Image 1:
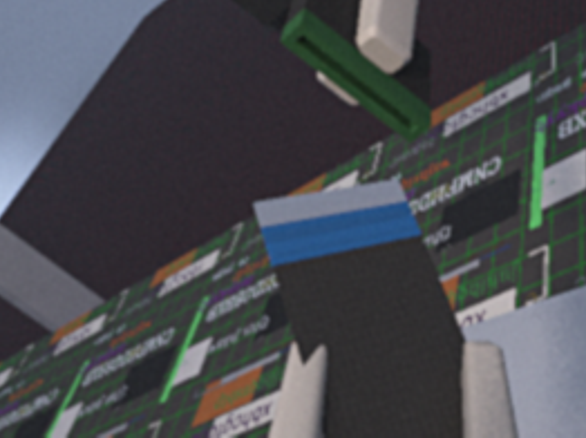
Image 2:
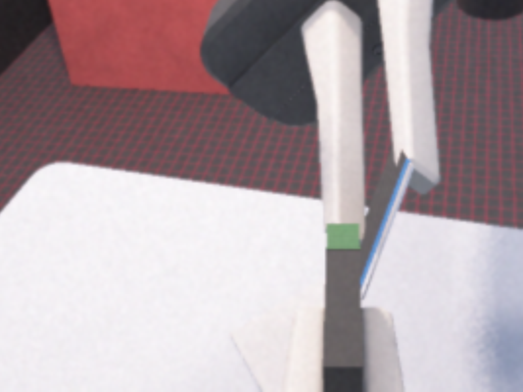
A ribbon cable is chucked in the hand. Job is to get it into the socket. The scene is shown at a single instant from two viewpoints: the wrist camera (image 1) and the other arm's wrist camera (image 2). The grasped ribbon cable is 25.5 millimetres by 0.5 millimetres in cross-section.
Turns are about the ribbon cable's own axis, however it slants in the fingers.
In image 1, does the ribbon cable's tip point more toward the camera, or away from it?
Away
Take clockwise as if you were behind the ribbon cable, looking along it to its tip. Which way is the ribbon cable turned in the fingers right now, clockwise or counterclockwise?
Clockwise
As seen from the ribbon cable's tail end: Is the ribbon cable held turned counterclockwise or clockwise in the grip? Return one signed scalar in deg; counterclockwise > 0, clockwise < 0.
-24.7
